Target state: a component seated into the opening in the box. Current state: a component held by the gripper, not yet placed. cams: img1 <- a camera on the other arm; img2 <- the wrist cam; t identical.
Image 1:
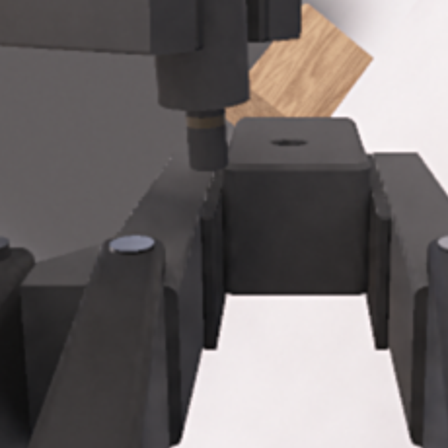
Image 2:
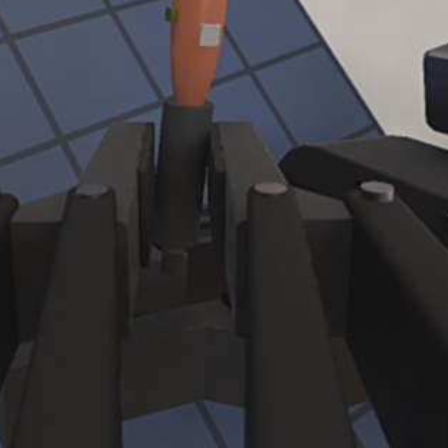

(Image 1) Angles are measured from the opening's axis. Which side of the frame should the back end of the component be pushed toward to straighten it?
Right
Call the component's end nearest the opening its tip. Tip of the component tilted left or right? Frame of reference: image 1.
Right
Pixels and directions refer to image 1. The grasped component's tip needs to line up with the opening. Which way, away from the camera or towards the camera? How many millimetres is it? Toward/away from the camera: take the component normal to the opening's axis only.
30 mm away
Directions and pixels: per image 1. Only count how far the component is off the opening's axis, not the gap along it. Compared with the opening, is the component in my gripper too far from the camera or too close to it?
It's too close to the camera.
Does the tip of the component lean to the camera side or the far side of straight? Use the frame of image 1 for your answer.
It leans to the far side, by 4°.
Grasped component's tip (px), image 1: [209, 165]
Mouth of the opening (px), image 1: [289, 142]
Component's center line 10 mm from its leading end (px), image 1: [203, 82]
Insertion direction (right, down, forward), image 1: [0.00, 0.98, 0.21]
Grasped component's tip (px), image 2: [170, 271]
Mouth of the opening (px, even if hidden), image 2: [22, 297]
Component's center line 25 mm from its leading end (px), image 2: [182, 163]
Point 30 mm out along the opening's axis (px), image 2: [18, 161]
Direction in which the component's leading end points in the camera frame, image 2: [-0.10, 0.96, 0.25]
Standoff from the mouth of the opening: 3 mm
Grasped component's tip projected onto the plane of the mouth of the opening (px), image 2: [170, 285]
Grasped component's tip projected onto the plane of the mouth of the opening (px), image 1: [209, 194]
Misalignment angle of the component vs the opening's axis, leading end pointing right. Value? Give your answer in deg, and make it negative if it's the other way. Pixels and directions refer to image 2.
-4
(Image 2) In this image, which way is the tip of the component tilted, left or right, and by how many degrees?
Left, 4 degrees
